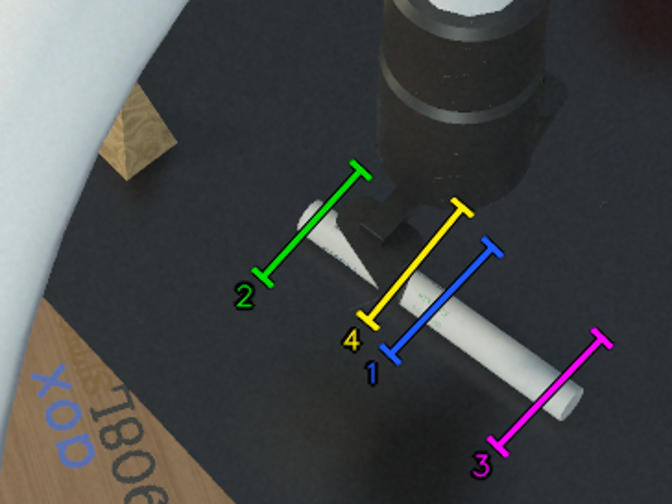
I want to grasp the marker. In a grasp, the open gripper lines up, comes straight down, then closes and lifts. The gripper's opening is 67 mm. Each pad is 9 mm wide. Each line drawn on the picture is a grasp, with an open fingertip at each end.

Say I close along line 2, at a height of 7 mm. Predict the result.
It's held firmly, and lifts cleanly.
